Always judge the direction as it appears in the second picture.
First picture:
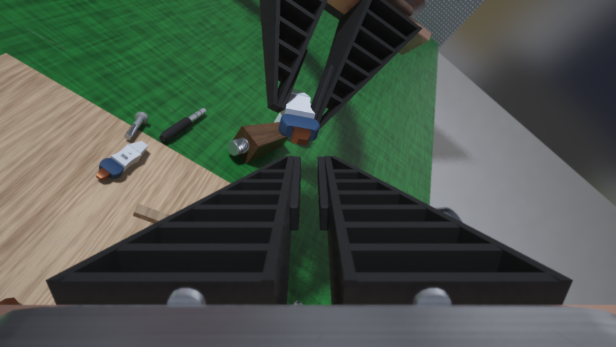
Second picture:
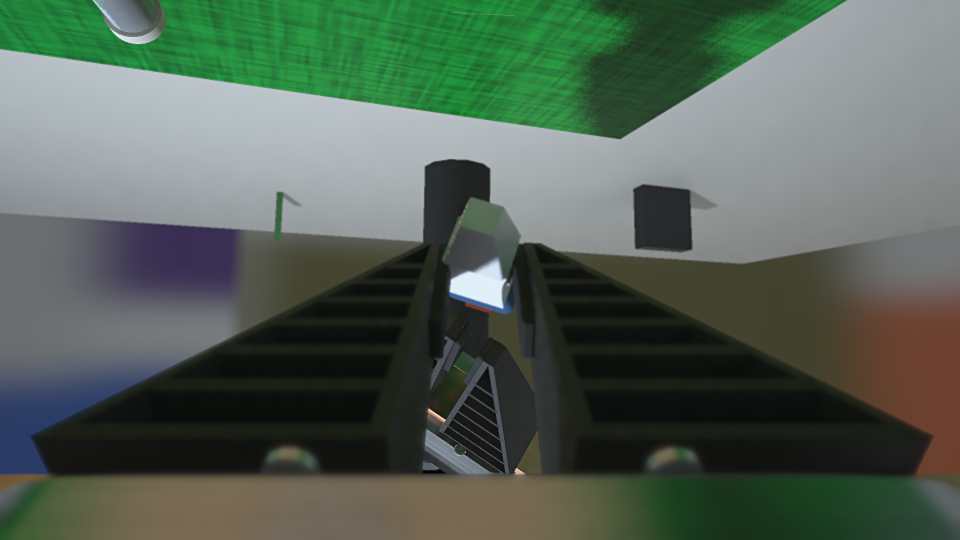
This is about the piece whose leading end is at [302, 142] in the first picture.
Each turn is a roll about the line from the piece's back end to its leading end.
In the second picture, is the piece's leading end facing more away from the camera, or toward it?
Away
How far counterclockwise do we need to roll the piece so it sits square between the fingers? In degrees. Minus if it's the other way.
18
